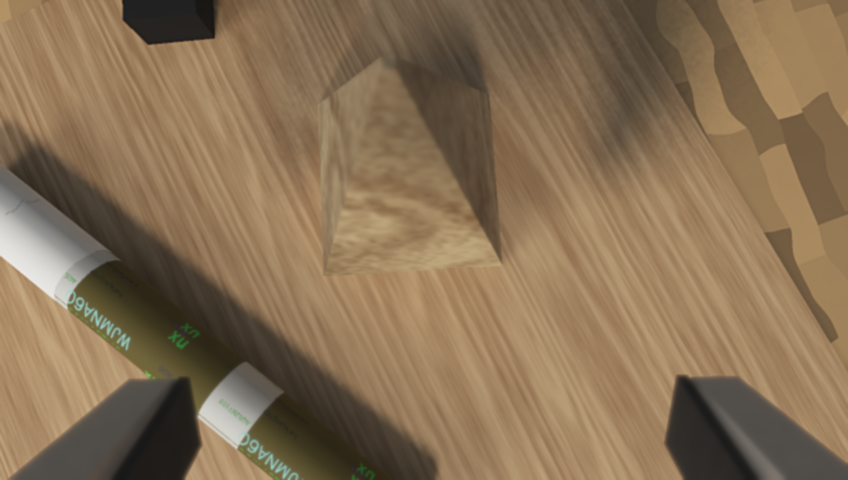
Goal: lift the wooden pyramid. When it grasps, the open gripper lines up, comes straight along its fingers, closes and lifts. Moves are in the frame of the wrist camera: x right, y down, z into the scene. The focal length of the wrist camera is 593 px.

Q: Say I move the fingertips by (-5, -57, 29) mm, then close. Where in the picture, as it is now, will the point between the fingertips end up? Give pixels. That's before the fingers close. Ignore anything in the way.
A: (405, 80)

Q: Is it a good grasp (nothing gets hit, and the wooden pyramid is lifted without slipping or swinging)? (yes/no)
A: yes

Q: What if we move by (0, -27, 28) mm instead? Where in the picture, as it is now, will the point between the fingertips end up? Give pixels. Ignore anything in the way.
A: (430, 230)

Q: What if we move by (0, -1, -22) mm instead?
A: (434, 457)

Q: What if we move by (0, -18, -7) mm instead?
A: (431, 295)

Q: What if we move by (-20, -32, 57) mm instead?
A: (346, 213)
